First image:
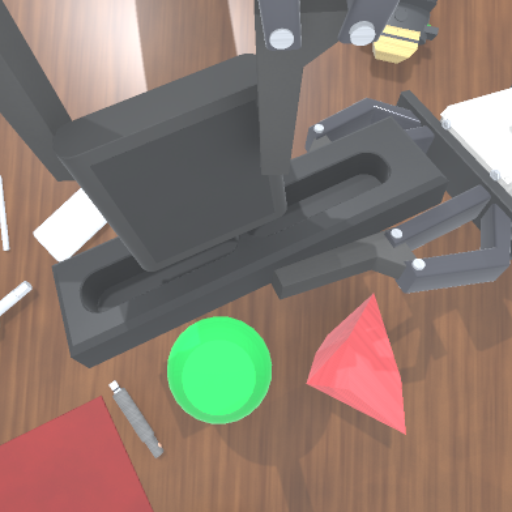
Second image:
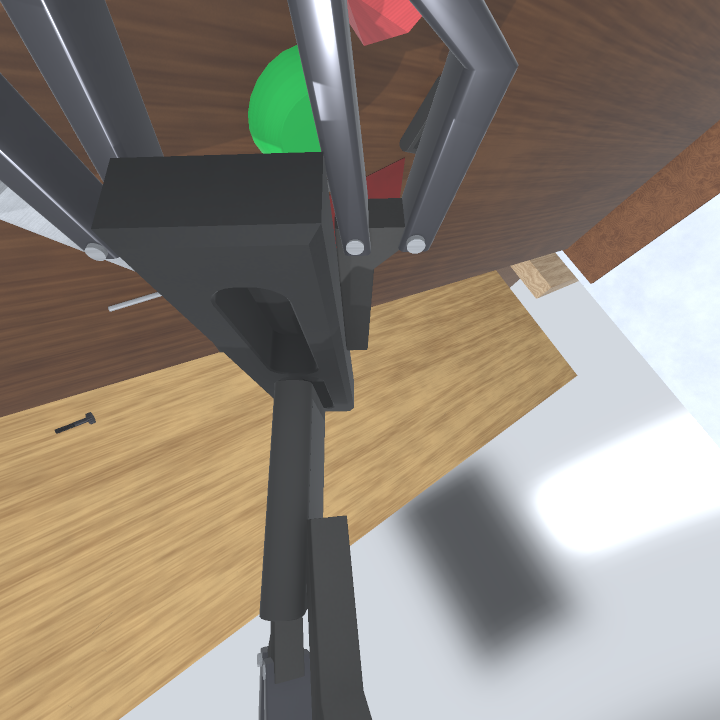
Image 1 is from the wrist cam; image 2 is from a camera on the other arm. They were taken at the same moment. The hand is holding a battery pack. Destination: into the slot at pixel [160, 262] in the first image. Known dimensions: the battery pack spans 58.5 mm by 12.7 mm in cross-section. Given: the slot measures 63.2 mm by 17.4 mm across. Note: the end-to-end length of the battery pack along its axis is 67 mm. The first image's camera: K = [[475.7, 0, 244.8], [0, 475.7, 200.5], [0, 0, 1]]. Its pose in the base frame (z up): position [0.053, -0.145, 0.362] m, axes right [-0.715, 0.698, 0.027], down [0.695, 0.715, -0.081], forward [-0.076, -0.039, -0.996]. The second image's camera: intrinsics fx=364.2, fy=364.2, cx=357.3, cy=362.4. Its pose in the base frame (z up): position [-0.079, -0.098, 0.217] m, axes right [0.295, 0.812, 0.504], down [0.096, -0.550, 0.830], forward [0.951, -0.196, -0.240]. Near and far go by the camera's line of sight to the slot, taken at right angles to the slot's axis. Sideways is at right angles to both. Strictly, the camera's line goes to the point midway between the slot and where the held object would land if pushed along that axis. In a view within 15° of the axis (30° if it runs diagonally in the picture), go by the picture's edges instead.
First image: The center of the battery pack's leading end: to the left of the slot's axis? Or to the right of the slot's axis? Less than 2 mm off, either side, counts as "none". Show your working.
Leading end at (213, 230), slot at (160, 262)
Gap along the axis ≈ 7.1 mm
Pushed straight in, it lands at (216, 239)
Its miss has a component of 61.0 px right
Scale that way ≈ 2.64 px/mm
Offset = 61.0 / 2.64 = 23.1 mm
=> right
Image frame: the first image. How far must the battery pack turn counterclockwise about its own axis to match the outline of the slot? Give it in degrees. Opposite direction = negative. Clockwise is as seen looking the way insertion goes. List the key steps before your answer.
Across its leading end, its midline runs from (139, 262) to (284, 200)
Matched to the slot, that would run from (140, 263) to (283, 198)
So it's rolled about 1° clockwise
=> 1
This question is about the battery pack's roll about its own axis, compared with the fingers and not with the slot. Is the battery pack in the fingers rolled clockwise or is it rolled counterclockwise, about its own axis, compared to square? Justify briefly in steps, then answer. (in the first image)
Across its leading end, its midline runs from (139, 262) to (284, 200)
Square in the fingers, that would run from (137, 235) to (291, 225)
So it's rolled about 22° counterclockwise
=> counterclockwise
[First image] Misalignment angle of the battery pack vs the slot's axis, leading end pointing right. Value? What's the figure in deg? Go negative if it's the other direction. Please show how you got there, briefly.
Leading end at (213, 230)
50 mm back along its center line: (178, 145)
If it were straight, that would be at (178, 145)
The difference has a component of 0.0 px left
At about 3.49 px/mm, that's 0.0 / 3.49 = 0.0 mm
Its back end leans asin(0.0 / 50) = 0° that way
=> 0
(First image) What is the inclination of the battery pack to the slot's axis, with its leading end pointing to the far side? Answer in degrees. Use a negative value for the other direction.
0
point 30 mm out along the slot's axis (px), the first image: (133, 223)
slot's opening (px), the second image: (310, 395)
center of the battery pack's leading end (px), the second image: (304, 399)
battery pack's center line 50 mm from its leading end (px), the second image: (298, 536)
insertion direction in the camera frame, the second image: [-0.01, -0.95, 0.32]
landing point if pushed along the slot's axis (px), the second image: (304, 382)
